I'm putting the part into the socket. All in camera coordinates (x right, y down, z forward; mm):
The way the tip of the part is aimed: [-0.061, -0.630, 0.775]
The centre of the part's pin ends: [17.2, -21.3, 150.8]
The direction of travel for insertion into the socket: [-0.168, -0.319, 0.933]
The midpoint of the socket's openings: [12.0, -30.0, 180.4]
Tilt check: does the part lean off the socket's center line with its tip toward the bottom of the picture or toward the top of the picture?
Up
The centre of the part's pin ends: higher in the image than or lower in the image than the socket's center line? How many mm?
1.3 mm higher
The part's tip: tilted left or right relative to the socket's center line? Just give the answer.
Right
